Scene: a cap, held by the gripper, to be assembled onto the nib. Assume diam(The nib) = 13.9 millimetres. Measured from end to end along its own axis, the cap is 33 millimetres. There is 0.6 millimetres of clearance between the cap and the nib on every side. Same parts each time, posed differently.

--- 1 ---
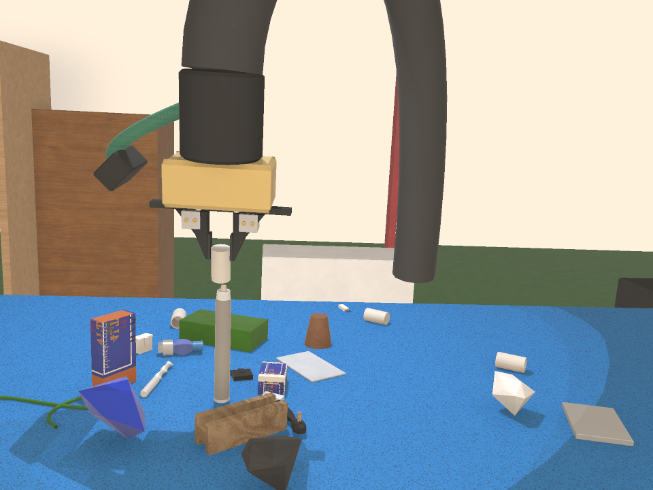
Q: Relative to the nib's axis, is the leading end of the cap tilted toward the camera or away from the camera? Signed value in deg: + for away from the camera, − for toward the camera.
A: 12

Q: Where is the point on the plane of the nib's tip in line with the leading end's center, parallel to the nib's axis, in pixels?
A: [221, 284]

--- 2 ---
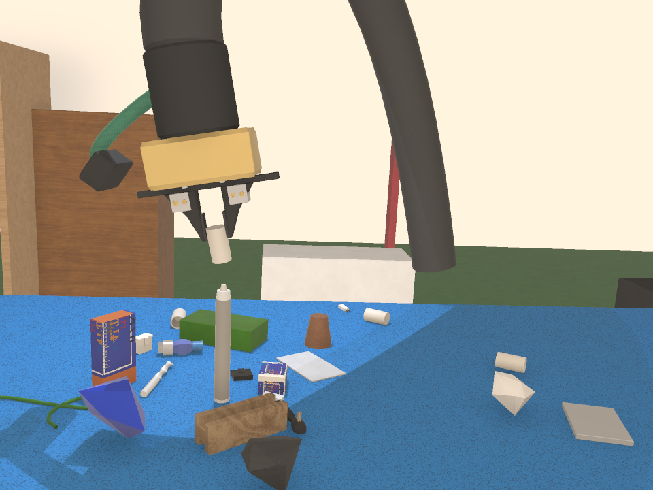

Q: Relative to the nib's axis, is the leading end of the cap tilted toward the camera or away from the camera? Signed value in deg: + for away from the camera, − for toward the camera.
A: 3

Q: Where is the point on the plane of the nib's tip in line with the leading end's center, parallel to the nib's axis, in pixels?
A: [221, 287]

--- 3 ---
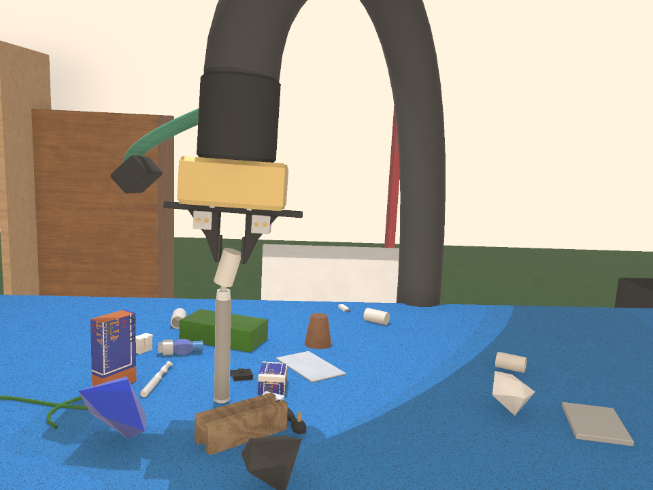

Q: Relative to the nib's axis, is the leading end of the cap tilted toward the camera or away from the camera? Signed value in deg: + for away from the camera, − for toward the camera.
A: 4

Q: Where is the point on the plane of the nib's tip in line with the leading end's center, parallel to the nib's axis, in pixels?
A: [222, 285]

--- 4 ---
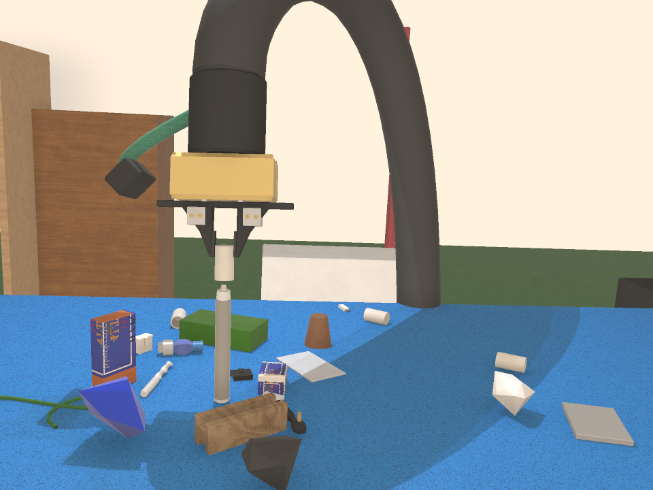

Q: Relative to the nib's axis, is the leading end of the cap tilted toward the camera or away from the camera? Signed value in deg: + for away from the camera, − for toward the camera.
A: -7

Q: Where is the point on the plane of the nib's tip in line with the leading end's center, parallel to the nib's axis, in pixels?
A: [224, 285]

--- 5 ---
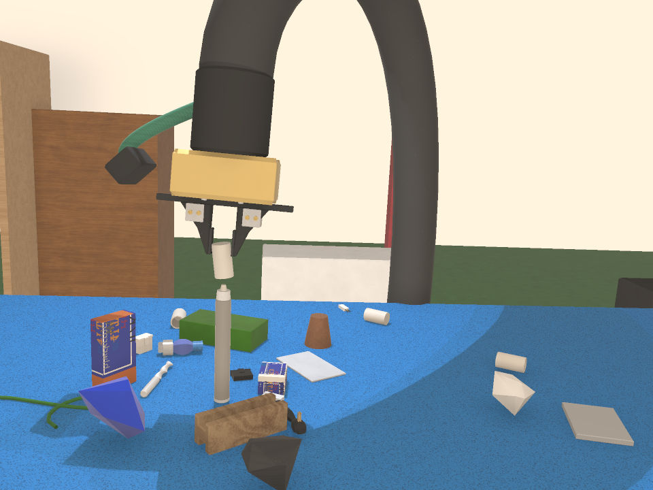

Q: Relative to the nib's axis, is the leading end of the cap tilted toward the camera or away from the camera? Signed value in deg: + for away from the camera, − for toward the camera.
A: -1

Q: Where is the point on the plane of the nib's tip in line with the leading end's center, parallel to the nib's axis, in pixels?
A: [224, 283]

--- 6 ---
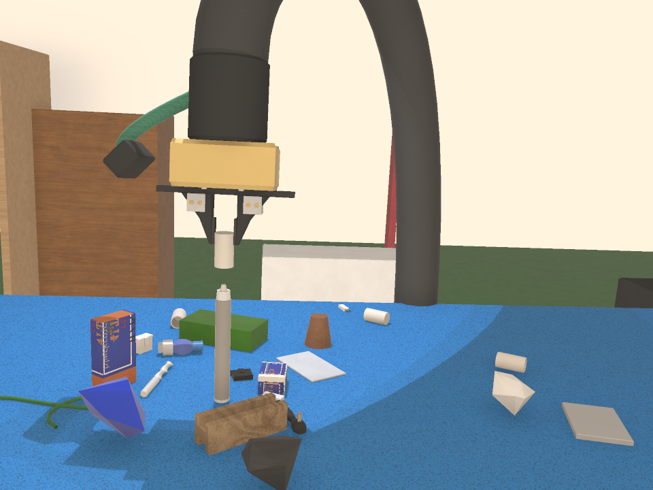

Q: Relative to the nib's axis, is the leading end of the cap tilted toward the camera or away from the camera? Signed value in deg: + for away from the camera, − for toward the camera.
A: 0

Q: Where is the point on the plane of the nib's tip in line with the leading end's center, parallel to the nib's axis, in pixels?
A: [223, 284]
